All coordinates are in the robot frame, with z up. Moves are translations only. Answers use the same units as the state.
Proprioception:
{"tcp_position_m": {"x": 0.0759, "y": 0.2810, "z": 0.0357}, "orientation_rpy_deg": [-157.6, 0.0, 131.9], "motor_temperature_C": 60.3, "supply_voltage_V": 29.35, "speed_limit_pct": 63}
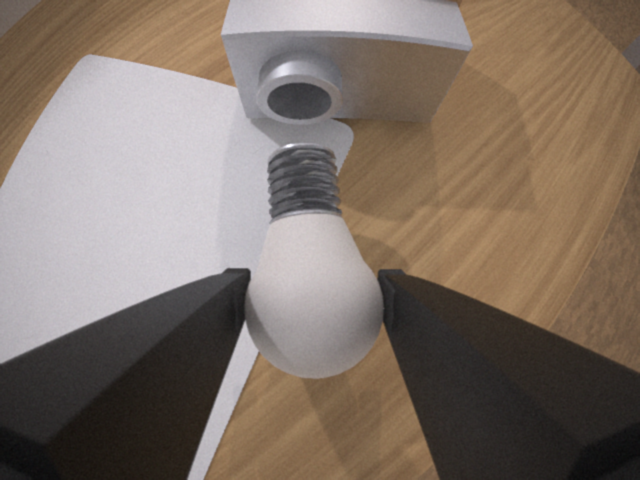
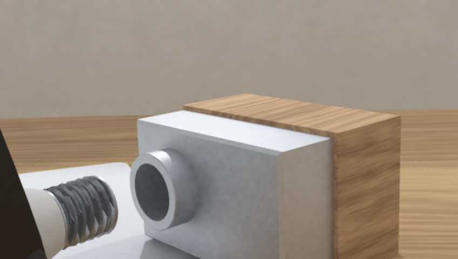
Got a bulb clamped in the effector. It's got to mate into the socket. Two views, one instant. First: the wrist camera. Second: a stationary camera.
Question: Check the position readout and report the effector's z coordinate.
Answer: 0.0357
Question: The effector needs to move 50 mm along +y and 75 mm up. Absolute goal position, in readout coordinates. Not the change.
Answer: {"x": 0.0759, "y": 0.3310, "z": 0.1107}
